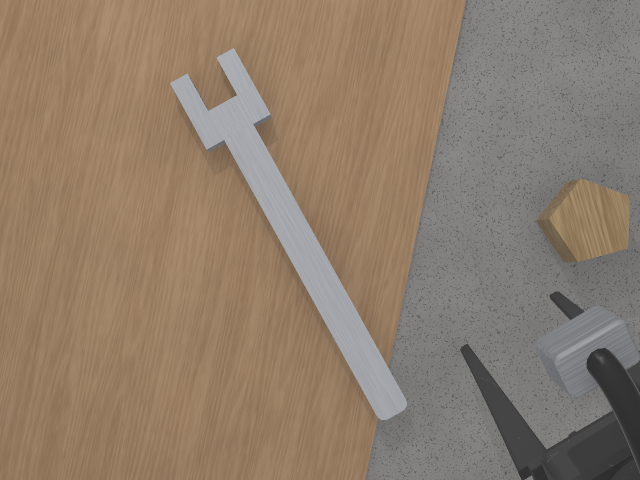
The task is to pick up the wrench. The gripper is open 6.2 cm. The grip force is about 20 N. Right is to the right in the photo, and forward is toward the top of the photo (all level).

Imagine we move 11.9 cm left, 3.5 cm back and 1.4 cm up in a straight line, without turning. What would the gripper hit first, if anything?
Nothing
